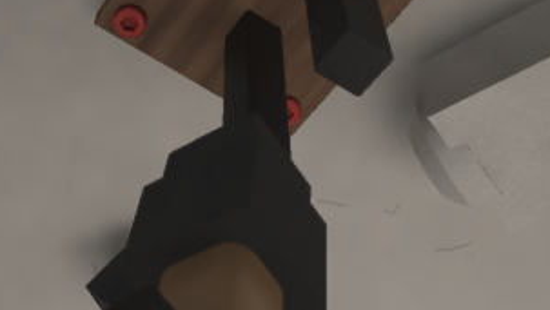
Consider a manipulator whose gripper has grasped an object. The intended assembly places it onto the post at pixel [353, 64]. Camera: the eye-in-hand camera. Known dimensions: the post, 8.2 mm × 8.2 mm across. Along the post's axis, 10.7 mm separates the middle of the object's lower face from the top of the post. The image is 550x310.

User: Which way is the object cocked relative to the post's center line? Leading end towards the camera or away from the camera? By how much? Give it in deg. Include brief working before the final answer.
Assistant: Leading end at [238, 171]
20 mm back along its center line: [226, 253]
If it were straight, that would be at [238, 261]
The difference has a component of 7.5 px towards the camera
At about 6.14 px/mm, that's 7.5 / 6.14 = 1.2 mm
Its rear end leans asin(1.2 / 20) = 3° that way, so its leading end points away from the camera
So: away, 3°

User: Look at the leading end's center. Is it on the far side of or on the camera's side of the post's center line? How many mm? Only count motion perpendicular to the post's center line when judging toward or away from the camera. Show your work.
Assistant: Leading end at [238, 171], post at [353, 64]
Gap along the axis ≈ 10.7 mm
Pushed straight on, it lands at [238, 132]
Its miss has a component of 58.8 px away from the camera
Scale that way ≈ 5.71 px/mm
Offset = 58.8 / 5.71 = 10.3 mm
So: far side, 10.3 mm

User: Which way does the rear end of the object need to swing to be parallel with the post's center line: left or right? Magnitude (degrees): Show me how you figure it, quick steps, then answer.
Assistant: Leading end at [238, 171]
20 mm back along its center line: [226, 253]
If it were straight, that would be at [238, 261]
The difference has a component of 11.4 px left
At about 7.92 px/mm, that's 11.4 / 7.92 = 1.4 mm
Its rear end leans asin(1.4 / 20) = 4° that way, so its leading end points right
So: right, 4°

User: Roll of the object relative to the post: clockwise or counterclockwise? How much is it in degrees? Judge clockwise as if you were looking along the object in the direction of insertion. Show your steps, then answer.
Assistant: Across its leading end, its midline runs from [194, 193] to [285, 149]
Matched to the post, that would run from [208, 206] to [270, 135]
So it's rolled about 22° clockwise
So: clockwise, 22°

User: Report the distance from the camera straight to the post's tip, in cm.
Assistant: 15.3 cm

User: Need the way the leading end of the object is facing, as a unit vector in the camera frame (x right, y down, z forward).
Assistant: [0.26, -0.44, 0.86]

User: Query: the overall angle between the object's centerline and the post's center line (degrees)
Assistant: 5°
